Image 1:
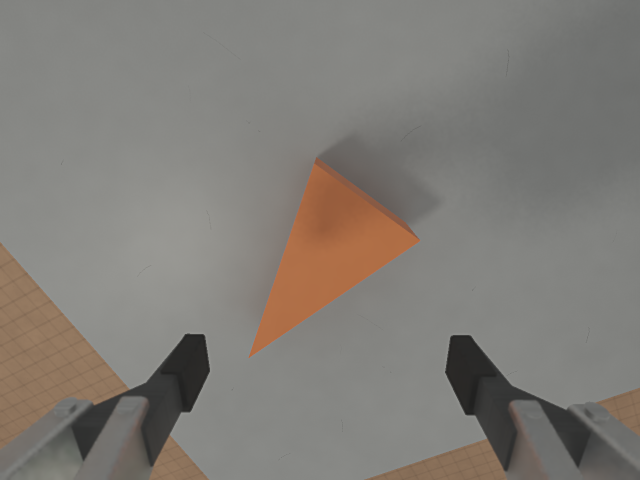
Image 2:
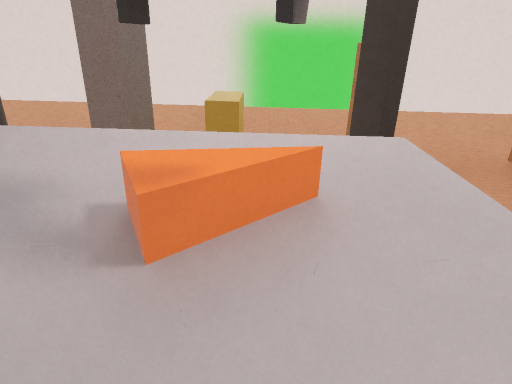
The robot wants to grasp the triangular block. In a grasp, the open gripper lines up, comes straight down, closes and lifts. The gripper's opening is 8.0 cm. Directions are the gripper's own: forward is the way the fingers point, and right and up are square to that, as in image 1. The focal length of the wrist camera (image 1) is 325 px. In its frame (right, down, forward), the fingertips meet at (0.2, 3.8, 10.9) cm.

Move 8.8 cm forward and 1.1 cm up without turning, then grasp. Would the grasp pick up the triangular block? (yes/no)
no

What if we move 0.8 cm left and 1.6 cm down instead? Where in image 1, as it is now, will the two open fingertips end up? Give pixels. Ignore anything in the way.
(191, 391) and (418, 393)

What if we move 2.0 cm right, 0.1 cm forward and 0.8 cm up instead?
(266, 330) and (509, 331)
